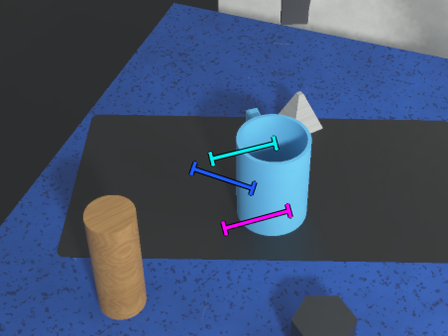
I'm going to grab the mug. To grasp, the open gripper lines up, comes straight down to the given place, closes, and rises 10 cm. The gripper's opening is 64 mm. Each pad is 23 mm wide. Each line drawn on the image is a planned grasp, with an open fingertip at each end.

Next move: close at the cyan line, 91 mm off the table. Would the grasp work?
Yes
